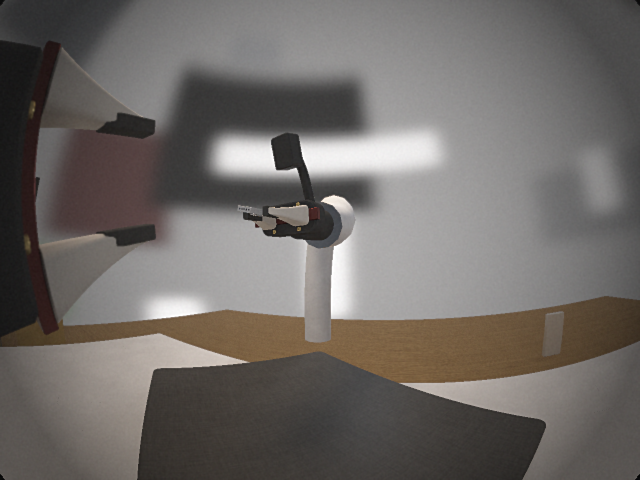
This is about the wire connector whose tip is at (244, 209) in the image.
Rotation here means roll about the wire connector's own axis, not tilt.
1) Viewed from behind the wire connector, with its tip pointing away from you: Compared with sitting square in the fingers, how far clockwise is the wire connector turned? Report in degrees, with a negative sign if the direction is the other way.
-14
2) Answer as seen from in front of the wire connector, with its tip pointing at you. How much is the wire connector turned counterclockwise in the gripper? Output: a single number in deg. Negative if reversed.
-14
